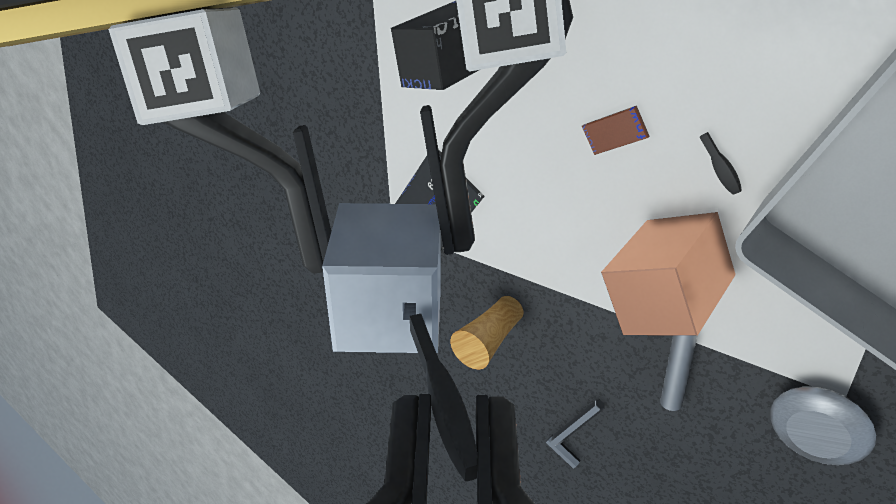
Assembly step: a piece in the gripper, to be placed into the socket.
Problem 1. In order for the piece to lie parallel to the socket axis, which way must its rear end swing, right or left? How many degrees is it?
Left, 19°
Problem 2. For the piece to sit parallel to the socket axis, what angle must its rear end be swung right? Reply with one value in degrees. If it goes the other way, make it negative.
-19
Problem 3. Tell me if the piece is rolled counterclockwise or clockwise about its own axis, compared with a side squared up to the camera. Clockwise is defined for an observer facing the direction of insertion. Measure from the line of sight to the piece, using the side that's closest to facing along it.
Clockwise
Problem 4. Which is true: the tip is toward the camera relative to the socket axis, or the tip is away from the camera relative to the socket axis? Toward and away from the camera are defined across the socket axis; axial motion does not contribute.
Away
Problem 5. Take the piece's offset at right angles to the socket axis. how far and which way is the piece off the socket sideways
1.3 mm right
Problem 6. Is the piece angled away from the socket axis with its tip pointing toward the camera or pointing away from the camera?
Toward
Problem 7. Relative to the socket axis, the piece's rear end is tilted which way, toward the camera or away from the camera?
Away
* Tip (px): (415, 321)
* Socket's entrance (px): (409, 311)
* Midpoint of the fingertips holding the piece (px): (453, 402)
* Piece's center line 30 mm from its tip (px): (466, 458)
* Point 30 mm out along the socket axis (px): (397, 439)
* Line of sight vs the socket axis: 41°
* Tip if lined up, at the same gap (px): (408, 317)
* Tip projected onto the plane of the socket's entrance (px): (415, 315)
